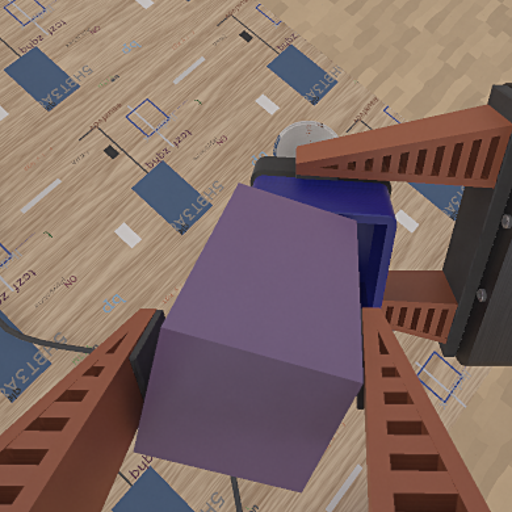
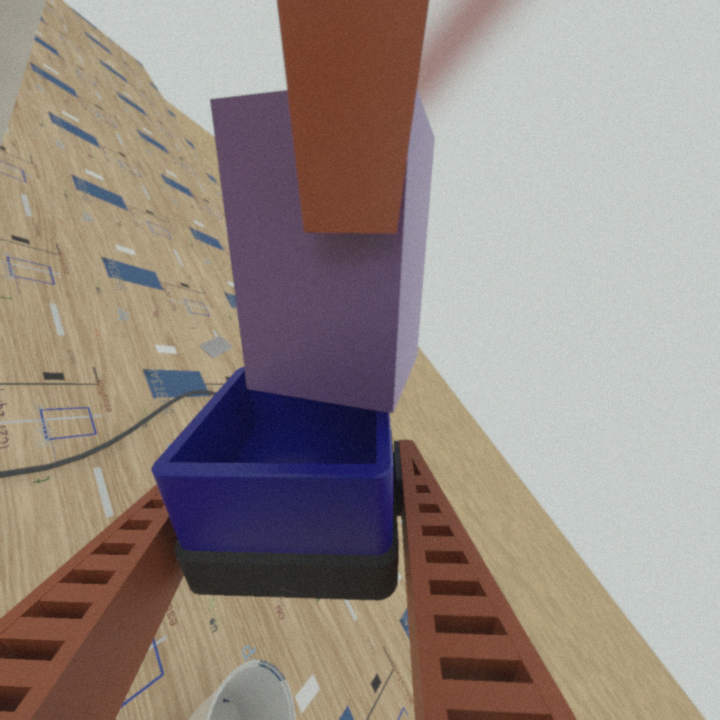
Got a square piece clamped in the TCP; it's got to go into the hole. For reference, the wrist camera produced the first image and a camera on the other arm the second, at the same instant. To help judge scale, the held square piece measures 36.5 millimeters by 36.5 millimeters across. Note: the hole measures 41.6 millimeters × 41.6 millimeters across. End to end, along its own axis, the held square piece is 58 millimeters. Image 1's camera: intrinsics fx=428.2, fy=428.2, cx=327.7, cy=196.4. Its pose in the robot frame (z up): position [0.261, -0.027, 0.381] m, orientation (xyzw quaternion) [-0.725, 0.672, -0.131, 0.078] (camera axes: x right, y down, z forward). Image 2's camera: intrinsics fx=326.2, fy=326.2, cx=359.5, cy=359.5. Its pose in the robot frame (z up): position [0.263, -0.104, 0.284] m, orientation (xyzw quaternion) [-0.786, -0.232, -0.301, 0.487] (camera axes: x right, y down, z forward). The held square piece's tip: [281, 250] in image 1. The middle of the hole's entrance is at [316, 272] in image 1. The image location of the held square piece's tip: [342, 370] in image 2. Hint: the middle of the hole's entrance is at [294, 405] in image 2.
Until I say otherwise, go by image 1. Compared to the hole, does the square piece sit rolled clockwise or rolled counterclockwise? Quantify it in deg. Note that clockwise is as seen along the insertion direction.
clockwise, 14°

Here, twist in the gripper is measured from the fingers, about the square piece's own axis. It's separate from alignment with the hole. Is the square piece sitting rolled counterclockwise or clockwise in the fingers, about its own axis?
clockwise

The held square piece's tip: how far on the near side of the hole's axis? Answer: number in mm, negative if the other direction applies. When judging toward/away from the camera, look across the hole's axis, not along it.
11

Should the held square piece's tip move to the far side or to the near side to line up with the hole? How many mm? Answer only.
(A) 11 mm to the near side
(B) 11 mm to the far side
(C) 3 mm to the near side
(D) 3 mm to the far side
B

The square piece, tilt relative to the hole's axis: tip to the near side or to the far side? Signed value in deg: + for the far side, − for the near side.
3

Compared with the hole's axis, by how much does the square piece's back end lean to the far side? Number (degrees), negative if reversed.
-3
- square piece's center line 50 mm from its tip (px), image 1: [248, 384]
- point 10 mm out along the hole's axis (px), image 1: [316, 293]
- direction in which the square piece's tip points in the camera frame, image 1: [0.04, -0.45, 0.89]
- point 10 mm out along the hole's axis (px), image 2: [289, 370]
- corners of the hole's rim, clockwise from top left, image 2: [244, 369], [376, 368], [376, 464], [167, 462]
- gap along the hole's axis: 4 mm
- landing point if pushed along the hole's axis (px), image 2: [343, 382]
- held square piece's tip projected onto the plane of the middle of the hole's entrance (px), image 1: [282, 243]

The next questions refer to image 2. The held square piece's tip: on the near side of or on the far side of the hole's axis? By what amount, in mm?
far side, 9 mm

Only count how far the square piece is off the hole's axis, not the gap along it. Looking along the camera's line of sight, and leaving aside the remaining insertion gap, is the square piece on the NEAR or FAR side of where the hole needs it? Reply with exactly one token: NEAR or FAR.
FAR
